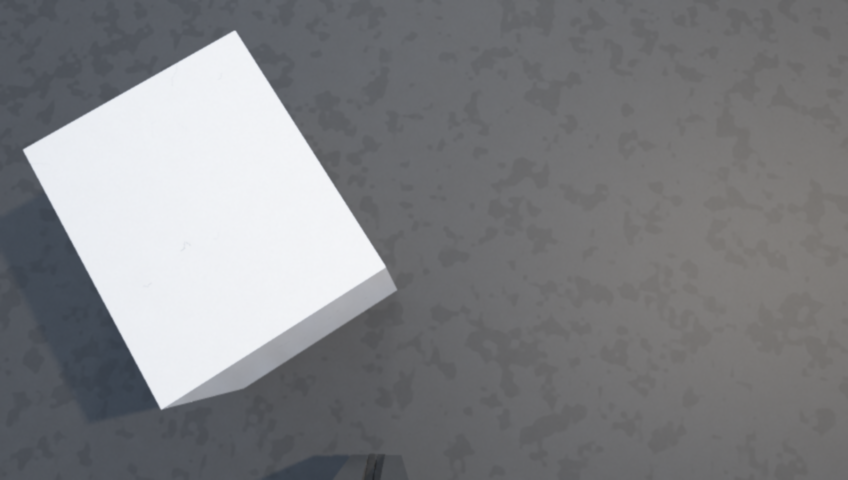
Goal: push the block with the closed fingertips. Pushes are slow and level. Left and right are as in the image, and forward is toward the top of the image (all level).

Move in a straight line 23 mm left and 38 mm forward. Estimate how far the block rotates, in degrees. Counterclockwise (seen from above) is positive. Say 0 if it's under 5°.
0

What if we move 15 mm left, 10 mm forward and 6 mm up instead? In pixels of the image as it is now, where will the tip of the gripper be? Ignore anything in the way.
(305, 429)

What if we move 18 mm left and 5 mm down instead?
(302, 466)
